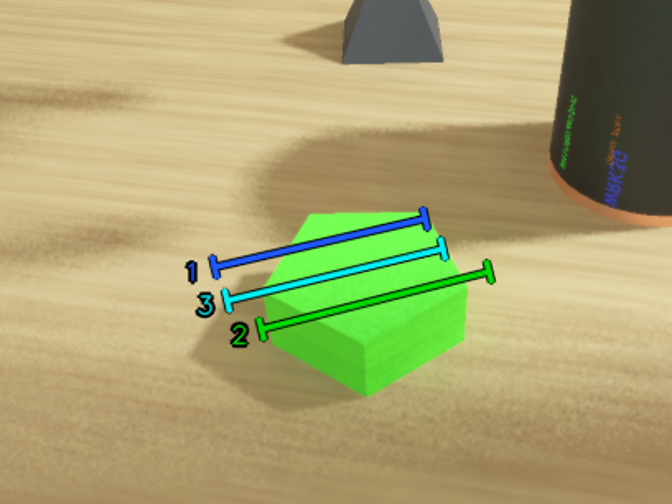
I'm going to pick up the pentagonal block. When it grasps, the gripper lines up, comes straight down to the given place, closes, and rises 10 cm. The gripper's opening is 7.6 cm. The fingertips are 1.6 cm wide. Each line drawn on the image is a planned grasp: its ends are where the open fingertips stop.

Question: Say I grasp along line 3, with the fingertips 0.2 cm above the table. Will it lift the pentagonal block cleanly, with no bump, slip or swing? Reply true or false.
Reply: true
